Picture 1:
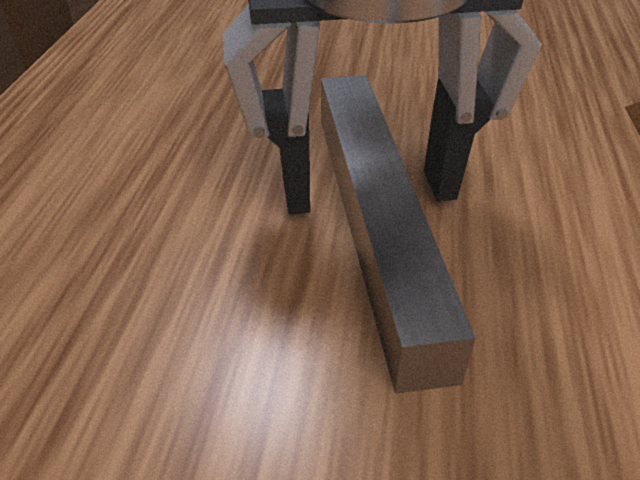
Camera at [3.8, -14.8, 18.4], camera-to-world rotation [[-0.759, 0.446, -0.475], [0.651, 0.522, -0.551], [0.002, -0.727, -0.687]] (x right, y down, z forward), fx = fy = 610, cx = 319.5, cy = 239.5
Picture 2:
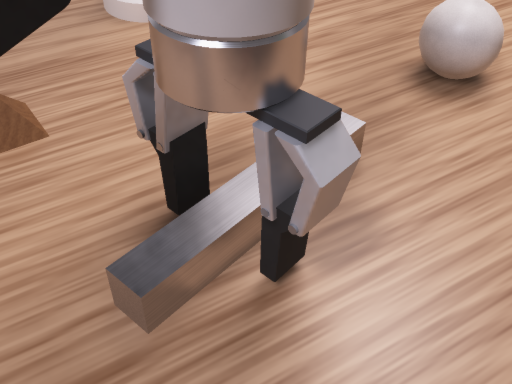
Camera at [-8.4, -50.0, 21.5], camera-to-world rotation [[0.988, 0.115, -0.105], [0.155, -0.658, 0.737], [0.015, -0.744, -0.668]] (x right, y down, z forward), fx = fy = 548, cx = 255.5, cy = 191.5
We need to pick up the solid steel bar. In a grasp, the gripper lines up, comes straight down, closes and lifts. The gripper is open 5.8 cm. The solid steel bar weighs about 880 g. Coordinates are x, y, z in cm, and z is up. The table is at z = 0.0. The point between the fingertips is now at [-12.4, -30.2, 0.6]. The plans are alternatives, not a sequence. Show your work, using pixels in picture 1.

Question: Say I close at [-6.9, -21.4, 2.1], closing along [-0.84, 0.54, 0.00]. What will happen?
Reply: Open fingertips: [349, 361] and [522, 341]
Their height above the table: 2.1 cm
Way in: clear.
The fingers overlap it by 0.5 cm from their tips.
Width at the pads: 2.3 cm
Once gripped, the pads press on it head-on.
Weight: about 880 g
Center of mass: [377, 201], 8.2 cm horizontally from the middle of where it's gripped
That's more twist than the pads can resist.
Answer: It swings in the fingers, since they grip too far from its center of mass.

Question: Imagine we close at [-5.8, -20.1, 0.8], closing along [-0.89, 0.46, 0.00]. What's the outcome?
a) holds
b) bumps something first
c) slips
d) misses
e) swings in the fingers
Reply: Open fingertips: [352, 440] and [522, 402]
Their height above the table: 0.8 cm
Way in: clear.
Between the pads: nothing. They close 0.3 cm to the side of it.
Answer: d

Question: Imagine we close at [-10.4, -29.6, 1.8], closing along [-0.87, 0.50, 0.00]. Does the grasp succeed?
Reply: Open fingertips: [279, 202] and [410, 186]
Their height above the table: 1.8 cm
Way in: clear.
The fingers overlap it by 0.9 cm from their tips.
Width at the pads: 2.4 cm
Once gripped, the pads press on it head-on.
Weight: about 880 g
Center of mass: [377, 201], 0.2 cm horizontally from the middle of where it's gripped
The pads can hold that.
Answer: Yes.

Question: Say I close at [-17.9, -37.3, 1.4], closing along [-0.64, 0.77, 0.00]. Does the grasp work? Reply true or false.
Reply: Open fingertips: [301, 74] and [403, 83]
Their height above the table: 1.4 cm
Way in: clear.
Between the pads: nothing. They close 0.6 cm to the side of it.
Answer: false

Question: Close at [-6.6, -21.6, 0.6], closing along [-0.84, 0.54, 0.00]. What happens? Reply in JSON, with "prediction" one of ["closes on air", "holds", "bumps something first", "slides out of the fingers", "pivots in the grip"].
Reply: Open fingertips: [338, 389] and [502, 369]
Their height above the table: 0.6 cm
Way in: clear.
The fingers overlap it by 2.1 cm from their tips.
Width at the pads: 2.4 cm
Once gripped, the pads press on it head-on.
Weight: about 880 g
Center of mass: [377, 201], 8.3 cm horizontally from the middle of where it's gripped
That's more twist than the pads can resist.
Answer: {"prediction": "pivots in the grip"}

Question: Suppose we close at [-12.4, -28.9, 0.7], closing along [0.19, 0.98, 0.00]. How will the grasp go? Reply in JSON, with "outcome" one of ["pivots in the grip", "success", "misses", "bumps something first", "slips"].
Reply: Open fingertips: [355, 168] and [428, 240]
Their height above the table: 0.7 cm
Way in: a finger hits the solid steel bar at [411, 214].
Answer: {"outcome": "bumps something first"}

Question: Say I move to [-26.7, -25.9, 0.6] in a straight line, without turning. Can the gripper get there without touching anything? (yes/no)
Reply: Path of the gripper's tip: [369, 190] to [615, 120]
Height above the table: 0.6 cm to 0.6 cm
After 1.8 cm, a finger hits the solid steel bar at [338, 135].
Answer: no
